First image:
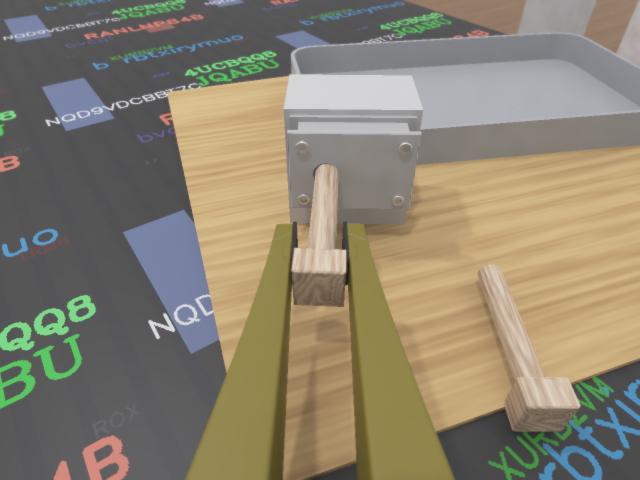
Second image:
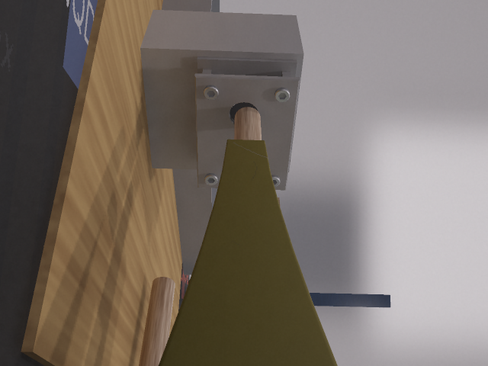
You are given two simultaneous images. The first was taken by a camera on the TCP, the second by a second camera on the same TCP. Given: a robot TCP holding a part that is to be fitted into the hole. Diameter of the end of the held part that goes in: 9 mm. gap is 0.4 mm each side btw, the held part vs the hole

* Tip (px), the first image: (327, 173)
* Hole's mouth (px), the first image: (325, 174)
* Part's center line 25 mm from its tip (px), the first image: (324, 213)
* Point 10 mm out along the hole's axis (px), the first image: (325, 189)
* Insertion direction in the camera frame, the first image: [0.02, -0.67, 0.75]
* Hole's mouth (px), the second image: (243, 114)
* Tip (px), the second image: (247, 118)
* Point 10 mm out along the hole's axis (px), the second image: (243, 131)
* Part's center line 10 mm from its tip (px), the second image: (247, 133)
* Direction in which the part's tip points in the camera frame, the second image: [0.00, -0.63, 0.78]
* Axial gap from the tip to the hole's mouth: 1.3 mm
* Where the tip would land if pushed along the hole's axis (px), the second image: (247, 116)
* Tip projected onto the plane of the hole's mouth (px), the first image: (327, 171)

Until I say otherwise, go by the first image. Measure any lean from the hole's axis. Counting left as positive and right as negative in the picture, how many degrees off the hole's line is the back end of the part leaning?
2°

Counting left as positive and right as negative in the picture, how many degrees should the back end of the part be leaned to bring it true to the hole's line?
-2°

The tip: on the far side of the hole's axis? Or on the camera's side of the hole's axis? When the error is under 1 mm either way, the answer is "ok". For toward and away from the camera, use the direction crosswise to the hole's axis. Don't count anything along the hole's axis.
Camera's side

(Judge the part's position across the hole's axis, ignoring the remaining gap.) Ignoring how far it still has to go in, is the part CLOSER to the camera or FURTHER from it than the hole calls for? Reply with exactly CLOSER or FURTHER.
CLOSER

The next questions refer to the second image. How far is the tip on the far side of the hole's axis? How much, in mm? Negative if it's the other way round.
0.5

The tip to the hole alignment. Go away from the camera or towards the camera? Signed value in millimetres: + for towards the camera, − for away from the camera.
0.5
